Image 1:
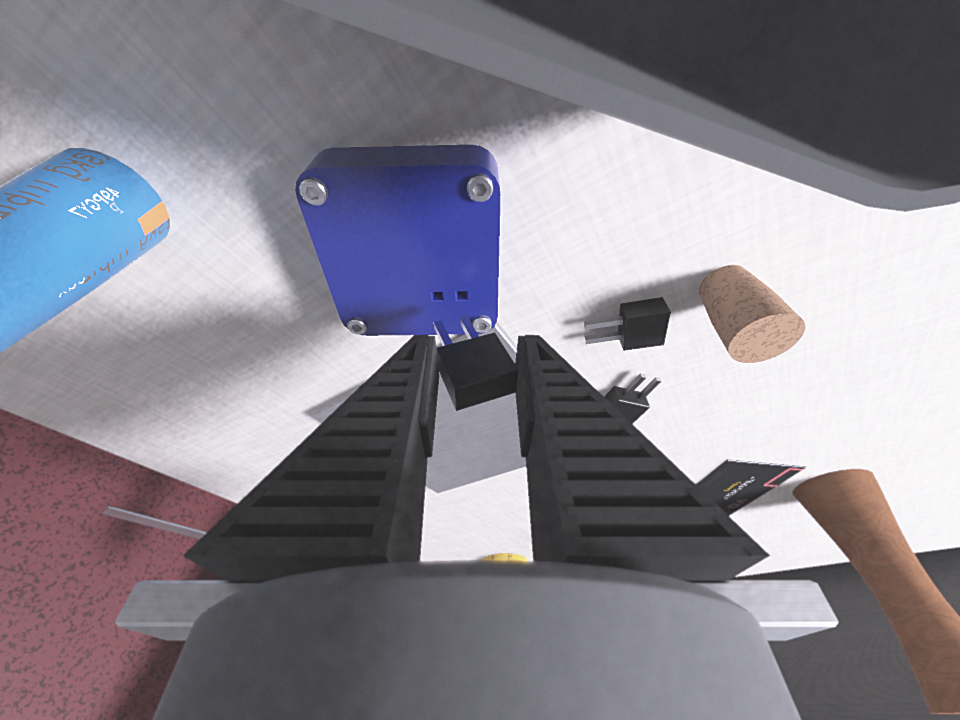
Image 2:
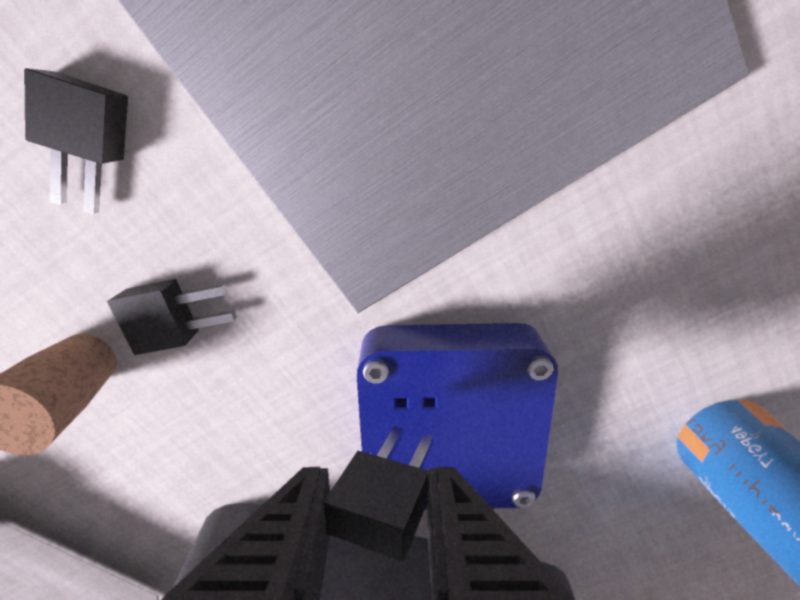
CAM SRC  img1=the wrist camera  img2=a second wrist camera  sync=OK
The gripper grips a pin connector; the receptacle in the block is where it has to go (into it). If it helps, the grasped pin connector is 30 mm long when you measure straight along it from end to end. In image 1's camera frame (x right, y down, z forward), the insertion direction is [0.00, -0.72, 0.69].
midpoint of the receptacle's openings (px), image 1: (449, 296)
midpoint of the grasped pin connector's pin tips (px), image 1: (450, 321)
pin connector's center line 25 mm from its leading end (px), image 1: (480, 378)
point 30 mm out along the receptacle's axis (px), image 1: (444, 363)
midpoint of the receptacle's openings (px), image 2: (415, 403)
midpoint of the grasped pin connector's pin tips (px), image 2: (413, 434)
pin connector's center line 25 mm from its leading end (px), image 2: (372, 513)
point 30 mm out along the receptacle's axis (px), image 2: (420, 488)
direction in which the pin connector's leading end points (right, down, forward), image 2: [0.36, -0.38, 0.85]
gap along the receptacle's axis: 12.5 mm
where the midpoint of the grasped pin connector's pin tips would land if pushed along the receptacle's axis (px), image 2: (412, 403)
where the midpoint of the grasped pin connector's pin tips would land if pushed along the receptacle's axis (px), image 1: (452, 296)
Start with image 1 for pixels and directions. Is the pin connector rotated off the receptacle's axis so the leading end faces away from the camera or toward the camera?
away
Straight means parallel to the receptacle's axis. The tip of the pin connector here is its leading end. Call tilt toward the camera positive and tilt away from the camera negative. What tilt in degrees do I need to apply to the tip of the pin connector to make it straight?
+3.2°
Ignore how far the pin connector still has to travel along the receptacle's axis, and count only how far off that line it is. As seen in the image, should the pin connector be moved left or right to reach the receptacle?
Left
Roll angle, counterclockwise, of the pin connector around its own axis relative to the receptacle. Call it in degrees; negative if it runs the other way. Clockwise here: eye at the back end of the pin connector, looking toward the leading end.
-1.2
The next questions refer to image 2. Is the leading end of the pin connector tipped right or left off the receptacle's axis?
right
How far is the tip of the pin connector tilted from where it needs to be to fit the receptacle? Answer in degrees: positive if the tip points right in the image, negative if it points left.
+21.2°
